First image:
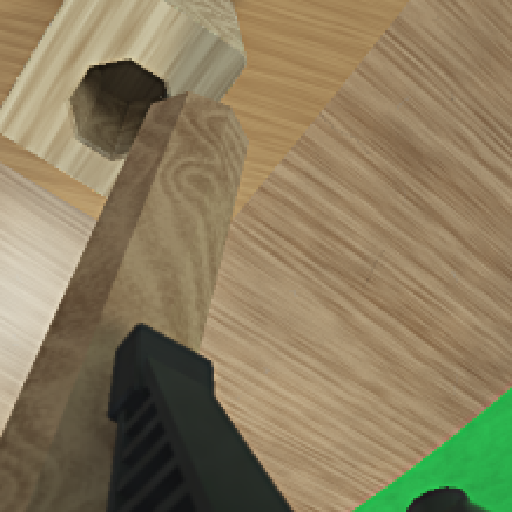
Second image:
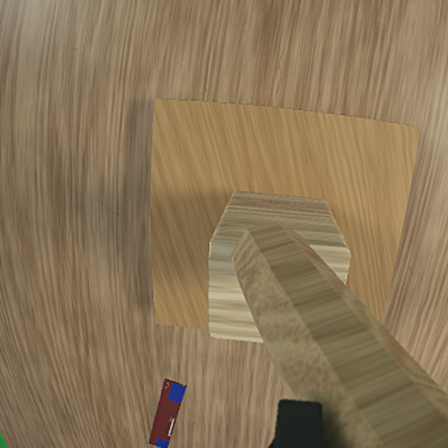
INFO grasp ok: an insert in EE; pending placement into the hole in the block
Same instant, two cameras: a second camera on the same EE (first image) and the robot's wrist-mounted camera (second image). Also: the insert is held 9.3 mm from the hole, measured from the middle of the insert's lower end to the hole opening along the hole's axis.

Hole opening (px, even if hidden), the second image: (284, 289)
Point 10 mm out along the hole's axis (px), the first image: (115, 124)
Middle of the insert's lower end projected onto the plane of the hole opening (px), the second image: (268, 245)
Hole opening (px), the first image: (120, 110)
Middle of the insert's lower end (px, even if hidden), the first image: (194, 137)
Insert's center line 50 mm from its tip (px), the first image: (139, 295)
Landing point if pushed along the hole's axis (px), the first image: (195, 123)
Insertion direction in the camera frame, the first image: [0.07, -0.47, 0.88]

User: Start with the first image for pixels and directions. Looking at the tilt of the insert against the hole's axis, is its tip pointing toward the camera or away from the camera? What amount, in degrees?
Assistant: Toward, 15 degrees
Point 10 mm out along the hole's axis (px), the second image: (285, 302)
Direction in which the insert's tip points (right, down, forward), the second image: [-0.35, -0.33, 0.88]
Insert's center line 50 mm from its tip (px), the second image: (327, 349)
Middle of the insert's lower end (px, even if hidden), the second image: (267, 256)

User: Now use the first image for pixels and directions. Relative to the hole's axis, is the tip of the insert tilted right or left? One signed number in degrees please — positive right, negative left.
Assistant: 7

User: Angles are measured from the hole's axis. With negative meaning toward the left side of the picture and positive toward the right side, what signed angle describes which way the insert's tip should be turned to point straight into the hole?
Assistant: -7°

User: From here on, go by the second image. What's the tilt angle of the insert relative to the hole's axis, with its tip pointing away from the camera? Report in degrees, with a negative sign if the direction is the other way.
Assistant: -2

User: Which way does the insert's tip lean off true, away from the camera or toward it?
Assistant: Toward
